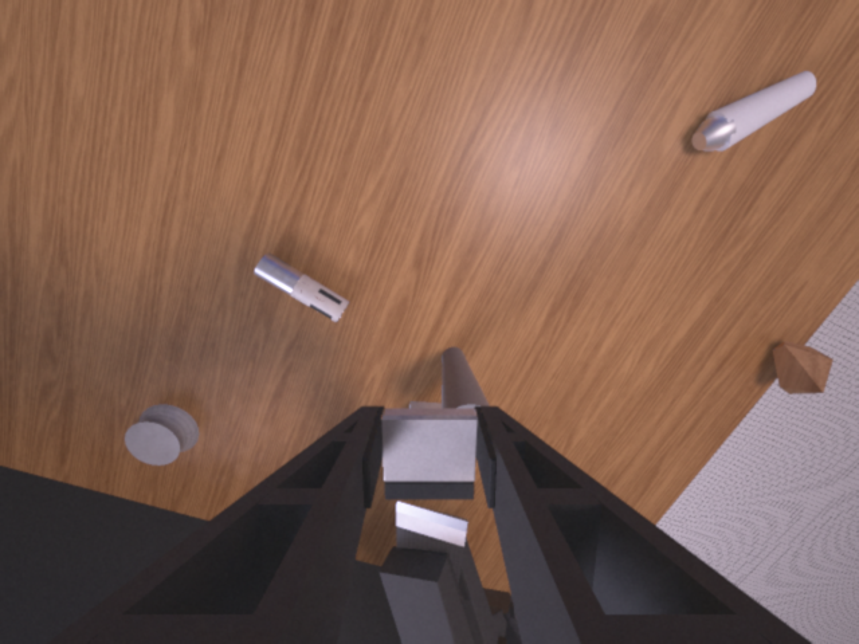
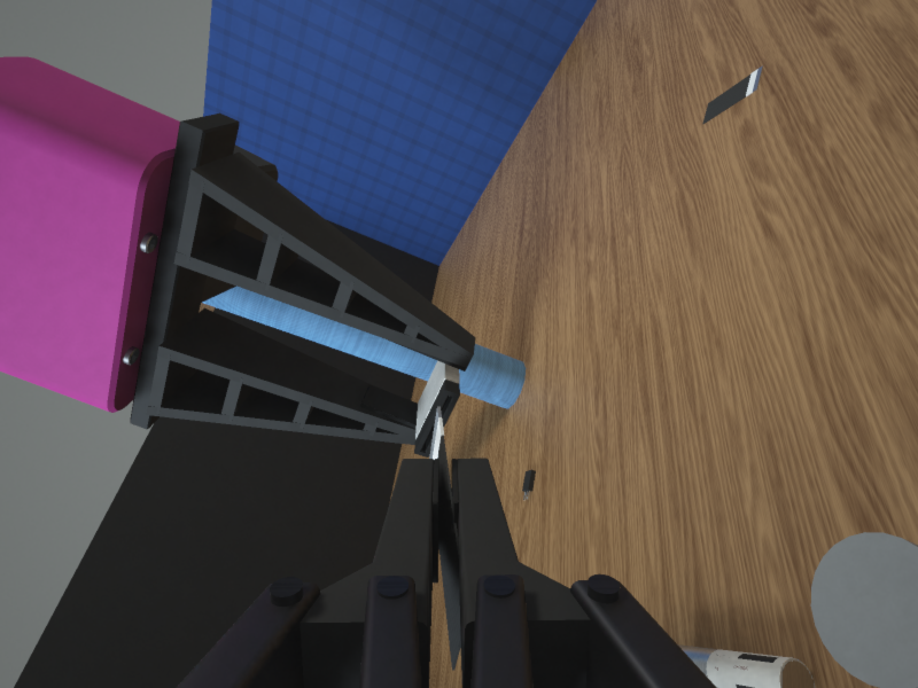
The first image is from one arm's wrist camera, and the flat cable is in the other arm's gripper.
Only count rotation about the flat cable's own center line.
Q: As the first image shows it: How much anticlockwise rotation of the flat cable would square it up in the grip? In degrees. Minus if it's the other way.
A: -7
